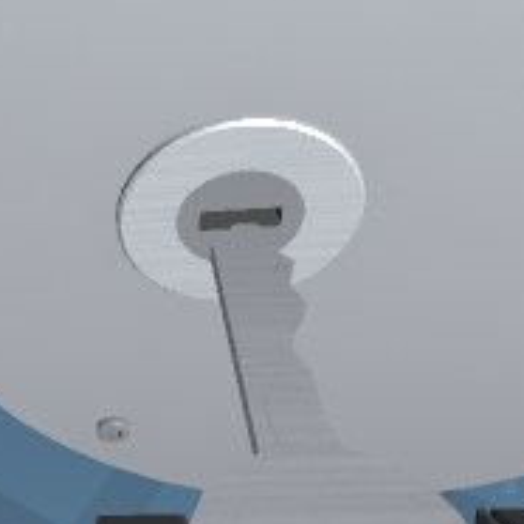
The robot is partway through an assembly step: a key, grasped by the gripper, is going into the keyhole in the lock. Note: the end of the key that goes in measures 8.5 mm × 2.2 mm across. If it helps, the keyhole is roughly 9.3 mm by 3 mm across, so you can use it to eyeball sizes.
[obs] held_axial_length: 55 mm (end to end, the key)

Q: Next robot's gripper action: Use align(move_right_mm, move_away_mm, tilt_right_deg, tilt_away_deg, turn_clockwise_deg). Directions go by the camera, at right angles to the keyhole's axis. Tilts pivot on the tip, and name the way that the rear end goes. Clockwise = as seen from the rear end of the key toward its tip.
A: align(-0.2, 0.0, -1, 2, -4)
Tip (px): [245, 231]
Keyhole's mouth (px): [240, 218]
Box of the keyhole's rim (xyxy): [198, 206, 282, 231]
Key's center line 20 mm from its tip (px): [280, 367]
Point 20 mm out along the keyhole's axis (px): [270, 356]
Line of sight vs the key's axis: 43.6°
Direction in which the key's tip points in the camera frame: [-0.03, -0.68, 0.73]
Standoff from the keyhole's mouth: 2.2 mm
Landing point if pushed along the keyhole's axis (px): [242, 218]
